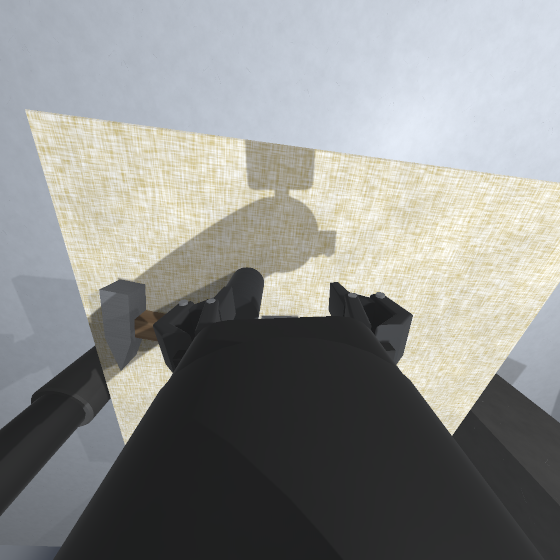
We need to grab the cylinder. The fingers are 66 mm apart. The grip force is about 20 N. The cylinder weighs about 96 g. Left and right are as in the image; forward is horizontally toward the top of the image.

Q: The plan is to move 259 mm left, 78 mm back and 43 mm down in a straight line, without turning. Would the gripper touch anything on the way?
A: No
